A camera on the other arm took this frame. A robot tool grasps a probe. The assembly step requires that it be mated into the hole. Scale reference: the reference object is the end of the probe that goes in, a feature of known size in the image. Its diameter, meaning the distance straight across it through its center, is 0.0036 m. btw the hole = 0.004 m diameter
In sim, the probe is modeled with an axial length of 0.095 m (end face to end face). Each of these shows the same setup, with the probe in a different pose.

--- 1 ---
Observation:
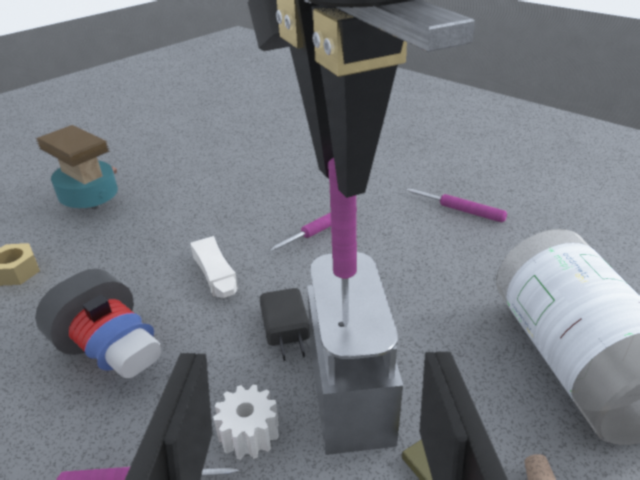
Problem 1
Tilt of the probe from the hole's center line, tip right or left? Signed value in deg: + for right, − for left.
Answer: 1

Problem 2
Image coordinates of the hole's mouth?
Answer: x=341, y=324

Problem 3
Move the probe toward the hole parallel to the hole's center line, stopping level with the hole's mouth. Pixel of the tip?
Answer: x=346, y=327

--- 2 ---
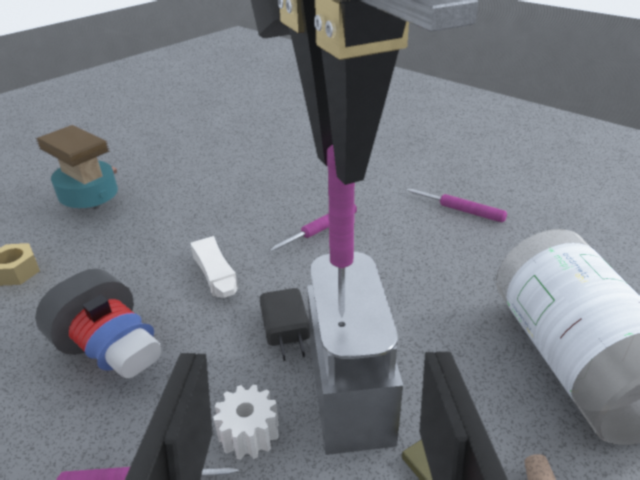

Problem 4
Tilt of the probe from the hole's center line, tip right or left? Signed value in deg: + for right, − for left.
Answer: 0

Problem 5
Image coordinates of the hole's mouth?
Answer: x=341, y=324

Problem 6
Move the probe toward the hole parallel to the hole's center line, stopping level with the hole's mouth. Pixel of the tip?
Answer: x=341, y=324

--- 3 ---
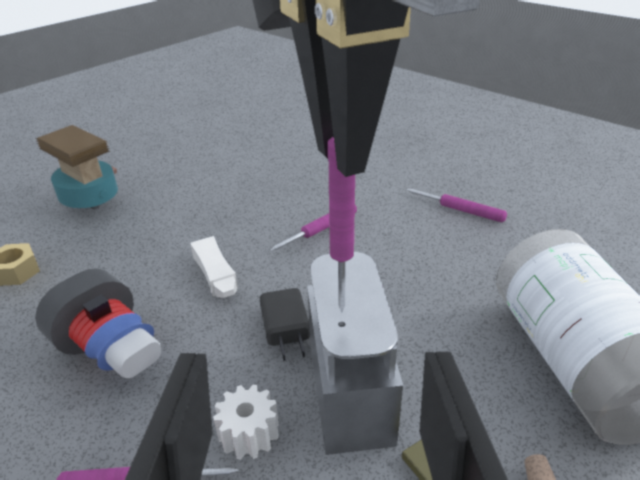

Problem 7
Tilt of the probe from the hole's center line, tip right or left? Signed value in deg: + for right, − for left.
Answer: 0

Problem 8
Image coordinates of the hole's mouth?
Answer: x=341, y=324

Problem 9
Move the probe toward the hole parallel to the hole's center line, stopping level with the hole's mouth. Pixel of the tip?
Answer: x=341, y=324

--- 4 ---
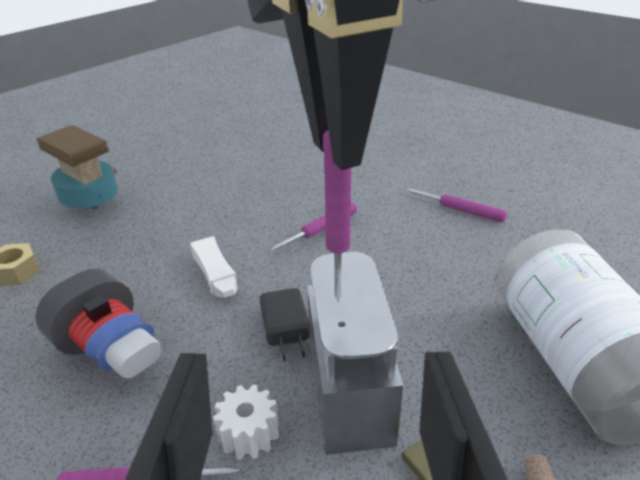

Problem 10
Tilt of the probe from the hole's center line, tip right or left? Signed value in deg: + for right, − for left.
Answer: 0

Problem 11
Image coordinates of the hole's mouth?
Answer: x=341, y=324

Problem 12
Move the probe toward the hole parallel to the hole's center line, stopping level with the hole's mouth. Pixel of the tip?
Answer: x=338, y=319

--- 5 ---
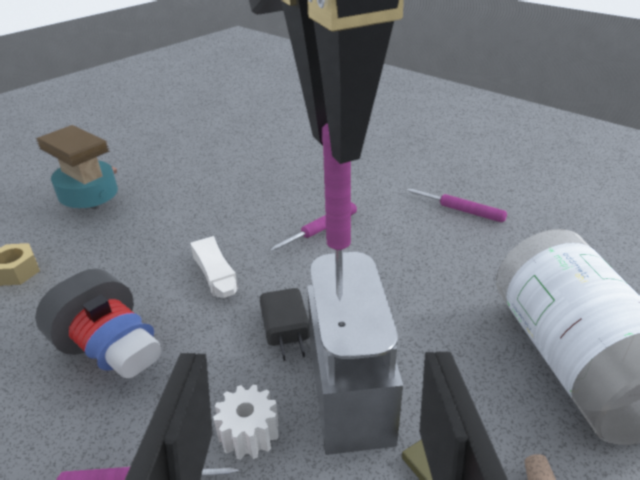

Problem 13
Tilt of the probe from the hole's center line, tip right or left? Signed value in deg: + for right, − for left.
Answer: 1

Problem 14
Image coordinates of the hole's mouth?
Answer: x=341, y=324

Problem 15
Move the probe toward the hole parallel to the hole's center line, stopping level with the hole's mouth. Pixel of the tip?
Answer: x=339, y=321

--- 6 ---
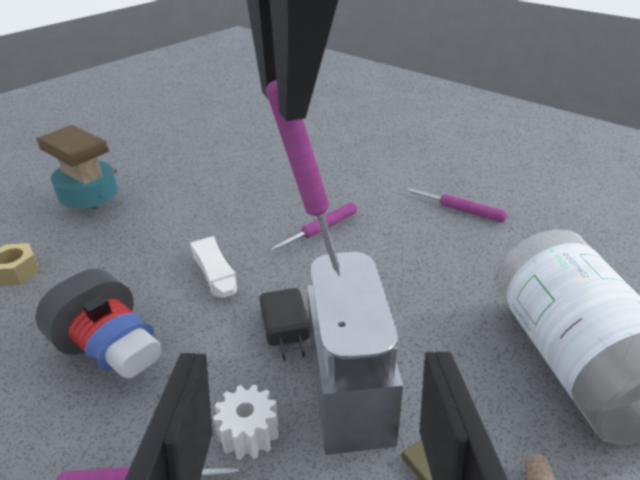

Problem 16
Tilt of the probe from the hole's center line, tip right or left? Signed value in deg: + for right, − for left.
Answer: 15

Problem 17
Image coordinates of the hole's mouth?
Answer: x=341, y=324

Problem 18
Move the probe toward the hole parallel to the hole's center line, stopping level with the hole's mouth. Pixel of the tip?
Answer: x=339, y=320
